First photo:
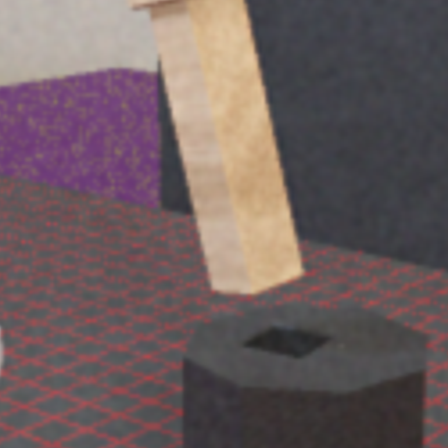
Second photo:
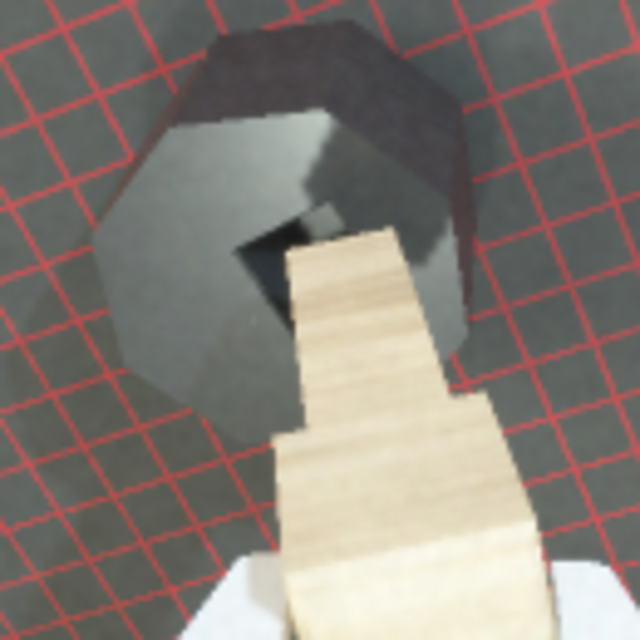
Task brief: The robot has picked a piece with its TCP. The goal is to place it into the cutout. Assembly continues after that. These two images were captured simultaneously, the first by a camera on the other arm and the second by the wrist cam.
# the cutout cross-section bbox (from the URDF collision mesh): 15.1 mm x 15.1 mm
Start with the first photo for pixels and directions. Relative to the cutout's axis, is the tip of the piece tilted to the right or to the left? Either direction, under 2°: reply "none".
Right
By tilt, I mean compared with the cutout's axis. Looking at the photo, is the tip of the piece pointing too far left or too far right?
It's pointing too far right.
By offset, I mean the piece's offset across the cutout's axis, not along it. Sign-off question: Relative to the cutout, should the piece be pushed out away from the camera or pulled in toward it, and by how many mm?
In toward the camera, 4 mm
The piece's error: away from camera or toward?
Away from the camera.
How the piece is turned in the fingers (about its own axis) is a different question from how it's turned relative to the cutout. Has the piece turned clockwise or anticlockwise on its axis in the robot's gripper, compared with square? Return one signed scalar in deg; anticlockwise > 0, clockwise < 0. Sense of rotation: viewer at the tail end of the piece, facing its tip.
12
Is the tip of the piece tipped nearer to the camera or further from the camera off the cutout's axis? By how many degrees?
5° nearer
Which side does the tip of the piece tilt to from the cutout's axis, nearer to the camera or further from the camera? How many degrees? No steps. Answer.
5° nearer
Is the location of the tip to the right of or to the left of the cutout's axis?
Left
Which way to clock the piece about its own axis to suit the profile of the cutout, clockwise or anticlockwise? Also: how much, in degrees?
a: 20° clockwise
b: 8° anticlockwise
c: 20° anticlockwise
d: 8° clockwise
c
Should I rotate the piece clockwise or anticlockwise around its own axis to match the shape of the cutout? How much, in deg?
20° anticlockwise
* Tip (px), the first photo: (258, 284)
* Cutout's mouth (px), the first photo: (286, 340)
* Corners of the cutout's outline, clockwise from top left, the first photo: (238, 344), (273, 323), (334, 336), (300, 357)
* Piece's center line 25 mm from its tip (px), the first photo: (233, 171)
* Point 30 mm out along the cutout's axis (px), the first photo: (287, 204)
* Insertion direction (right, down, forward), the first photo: [-0.01, 0.97, 0.24]
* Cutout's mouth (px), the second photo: (311, 271)
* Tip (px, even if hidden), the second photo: (350, 289)
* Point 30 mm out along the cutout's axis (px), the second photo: (281, 383)
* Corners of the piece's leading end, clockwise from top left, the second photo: (289, 252), (390, 230), (409, 325), (310, 346)
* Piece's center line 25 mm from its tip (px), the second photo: (365, 358)
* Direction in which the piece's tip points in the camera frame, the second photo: [-0.10, -0.39, 0.92]
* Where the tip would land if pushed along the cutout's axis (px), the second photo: (358, 250)
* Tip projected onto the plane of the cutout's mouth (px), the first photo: (258, 333)
